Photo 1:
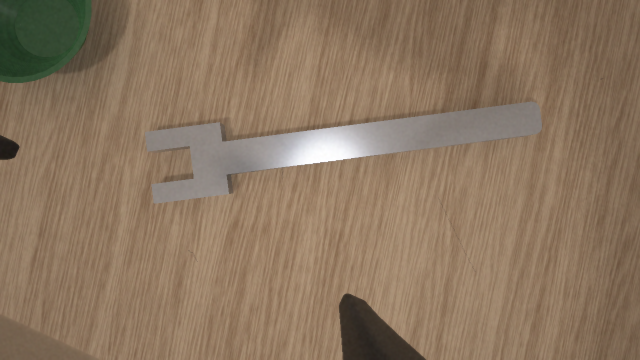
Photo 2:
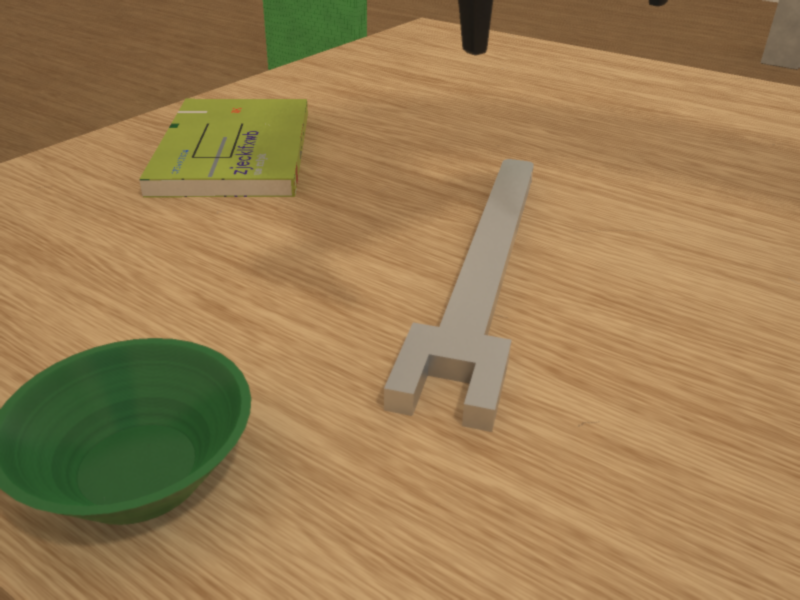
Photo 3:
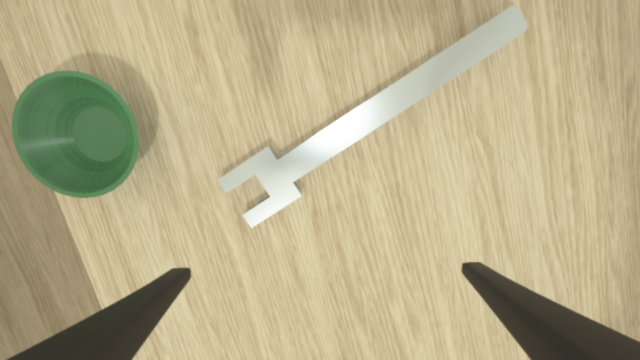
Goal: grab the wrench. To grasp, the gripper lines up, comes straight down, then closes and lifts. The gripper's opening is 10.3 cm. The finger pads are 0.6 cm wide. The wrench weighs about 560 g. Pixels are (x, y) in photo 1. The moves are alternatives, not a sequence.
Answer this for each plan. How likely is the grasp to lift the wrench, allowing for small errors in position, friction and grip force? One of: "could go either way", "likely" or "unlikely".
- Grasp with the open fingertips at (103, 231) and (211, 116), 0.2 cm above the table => unlikely
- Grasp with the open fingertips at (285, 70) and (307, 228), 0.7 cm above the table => likely
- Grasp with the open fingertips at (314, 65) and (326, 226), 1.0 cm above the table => could go either way
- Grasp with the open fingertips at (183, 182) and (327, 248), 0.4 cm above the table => unlikely
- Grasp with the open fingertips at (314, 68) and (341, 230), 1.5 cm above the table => unlikely
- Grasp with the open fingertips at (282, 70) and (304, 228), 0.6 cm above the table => likely
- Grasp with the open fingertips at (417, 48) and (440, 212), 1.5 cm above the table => unlikely
